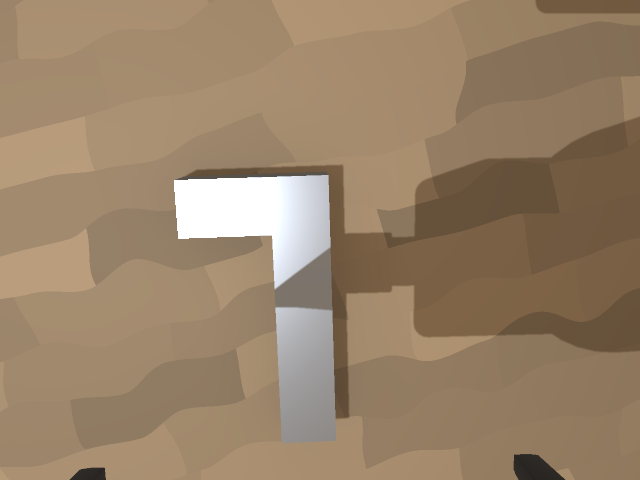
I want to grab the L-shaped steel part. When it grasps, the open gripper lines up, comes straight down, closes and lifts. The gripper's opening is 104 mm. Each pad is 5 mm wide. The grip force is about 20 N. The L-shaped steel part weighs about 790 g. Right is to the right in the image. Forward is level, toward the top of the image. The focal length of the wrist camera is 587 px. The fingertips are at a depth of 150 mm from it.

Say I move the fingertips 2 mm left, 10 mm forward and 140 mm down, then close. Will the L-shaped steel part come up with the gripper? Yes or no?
Yes
